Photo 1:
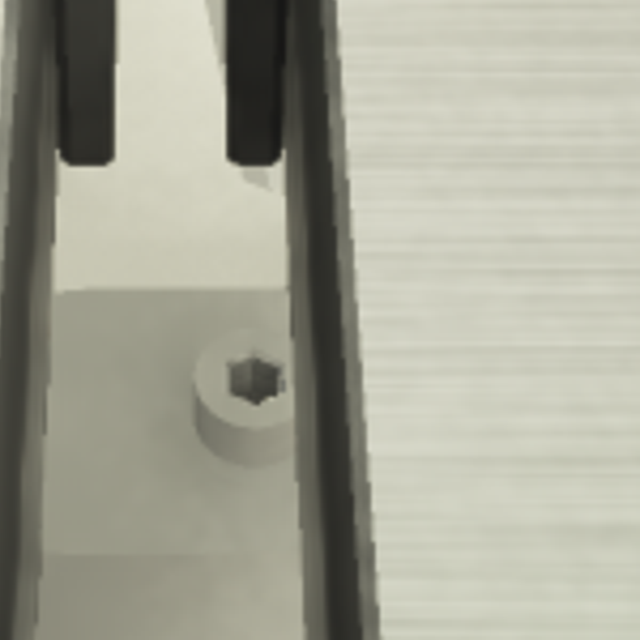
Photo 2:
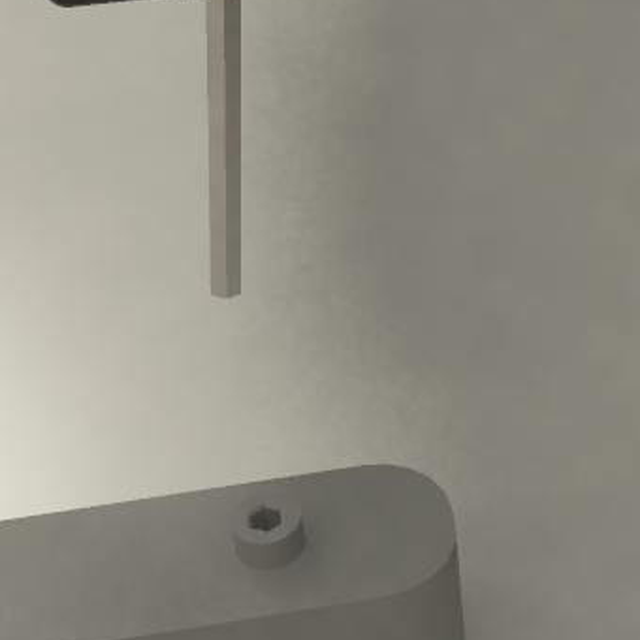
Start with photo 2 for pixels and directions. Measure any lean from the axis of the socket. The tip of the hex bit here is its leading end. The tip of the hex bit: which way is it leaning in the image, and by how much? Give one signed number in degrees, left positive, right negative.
8°
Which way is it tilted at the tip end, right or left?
left
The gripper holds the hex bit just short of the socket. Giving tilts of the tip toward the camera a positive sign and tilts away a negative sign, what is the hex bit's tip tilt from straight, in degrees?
+6°
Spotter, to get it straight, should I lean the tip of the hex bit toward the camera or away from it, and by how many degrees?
Away from the camera, 6°
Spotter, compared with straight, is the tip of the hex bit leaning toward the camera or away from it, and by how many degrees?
Toward the camera, 6°
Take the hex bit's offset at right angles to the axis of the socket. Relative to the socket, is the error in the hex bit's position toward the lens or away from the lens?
Away from the lens
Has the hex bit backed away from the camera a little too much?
Yes
